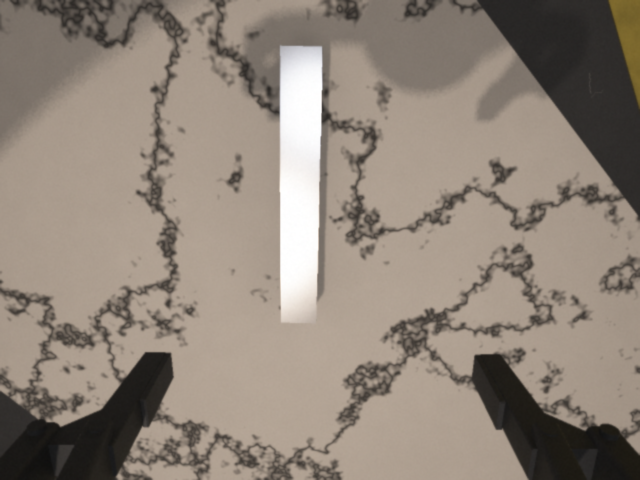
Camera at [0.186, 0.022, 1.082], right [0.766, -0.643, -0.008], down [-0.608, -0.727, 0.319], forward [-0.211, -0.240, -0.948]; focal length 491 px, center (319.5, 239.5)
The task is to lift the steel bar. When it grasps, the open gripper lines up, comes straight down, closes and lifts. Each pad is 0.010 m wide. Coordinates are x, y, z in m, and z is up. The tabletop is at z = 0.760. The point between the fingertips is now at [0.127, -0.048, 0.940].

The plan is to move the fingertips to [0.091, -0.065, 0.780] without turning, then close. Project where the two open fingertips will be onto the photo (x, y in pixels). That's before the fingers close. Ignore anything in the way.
[224, 276] and [374, 277]

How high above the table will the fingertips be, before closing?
0.020 m

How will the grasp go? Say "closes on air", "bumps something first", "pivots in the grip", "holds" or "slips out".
pivots in the grip

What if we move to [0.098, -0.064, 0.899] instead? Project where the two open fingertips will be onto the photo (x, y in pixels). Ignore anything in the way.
[181, 371] and [411, 372]

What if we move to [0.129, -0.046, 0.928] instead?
[184, 336] and [465, 338]

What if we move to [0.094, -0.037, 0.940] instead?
[81, 395] and [372, 397]

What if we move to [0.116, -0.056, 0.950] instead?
[158, 416] and [468, 419]

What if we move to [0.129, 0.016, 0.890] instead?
[97, 183] and [348, 184]

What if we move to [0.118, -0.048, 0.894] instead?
[190, 315] and [424, 317]
